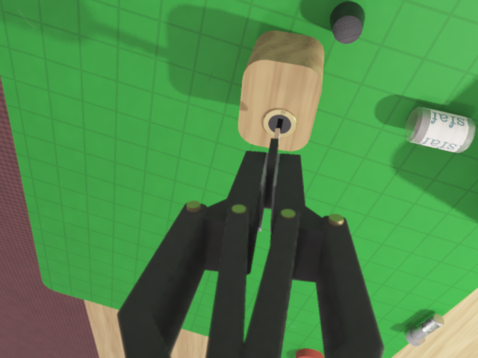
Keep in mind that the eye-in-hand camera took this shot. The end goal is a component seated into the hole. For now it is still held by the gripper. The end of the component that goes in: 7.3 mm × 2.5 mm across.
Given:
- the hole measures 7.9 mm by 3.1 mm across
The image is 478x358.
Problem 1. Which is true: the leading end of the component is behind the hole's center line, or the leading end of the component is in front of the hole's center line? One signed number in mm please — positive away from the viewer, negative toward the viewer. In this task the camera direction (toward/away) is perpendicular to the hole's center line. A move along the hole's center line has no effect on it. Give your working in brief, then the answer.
Tip at [277, 132], hole at [279, 124]
Gap along the axis ≈ 13.4 mm
Pushed straight in, it lands at [280, 118]
Its miss has a component of 5.5 px toward the viewer
Scale that way ≈ 1.48 px/mm
Offset = 5.5 / 1.48 = 3.7 mm
=> -3.7
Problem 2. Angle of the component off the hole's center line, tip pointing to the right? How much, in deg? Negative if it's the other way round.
-1
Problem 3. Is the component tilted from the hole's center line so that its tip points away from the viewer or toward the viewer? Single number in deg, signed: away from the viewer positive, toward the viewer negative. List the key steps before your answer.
If it were straight, the component would be seen about 35° from end-on
It's seen about 23° from end-on
Its tail end leans 35 - 23 = 12° toward the viewer, so its tip points away from the viewer
=> 12
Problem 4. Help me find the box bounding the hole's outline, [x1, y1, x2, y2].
[276, 118, 283, 130]
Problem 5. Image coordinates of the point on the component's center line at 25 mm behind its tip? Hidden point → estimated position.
[274, 152]
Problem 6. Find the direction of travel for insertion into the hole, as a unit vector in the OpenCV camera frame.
[0.19, -0.65, 0.73]
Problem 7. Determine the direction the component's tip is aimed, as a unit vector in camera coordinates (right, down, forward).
[0.14, -0.49, 0.86]
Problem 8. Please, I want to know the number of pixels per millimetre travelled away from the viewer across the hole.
1.5
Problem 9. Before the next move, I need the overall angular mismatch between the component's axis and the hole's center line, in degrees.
12
